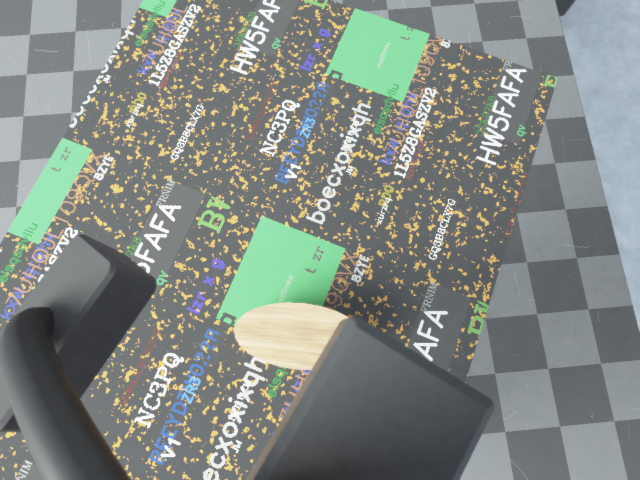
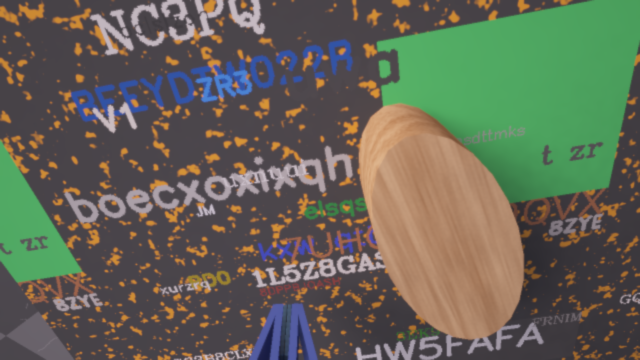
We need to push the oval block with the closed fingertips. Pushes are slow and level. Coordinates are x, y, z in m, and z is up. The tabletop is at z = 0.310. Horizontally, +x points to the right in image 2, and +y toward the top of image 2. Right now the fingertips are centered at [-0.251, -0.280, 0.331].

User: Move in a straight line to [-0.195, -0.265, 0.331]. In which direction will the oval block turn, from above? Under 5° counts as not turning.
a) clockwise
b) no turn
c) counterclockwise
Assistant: c

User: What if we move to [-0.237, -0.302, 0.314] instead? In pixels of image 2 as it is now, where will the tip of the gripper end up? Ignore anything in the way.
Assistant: [324, 319]
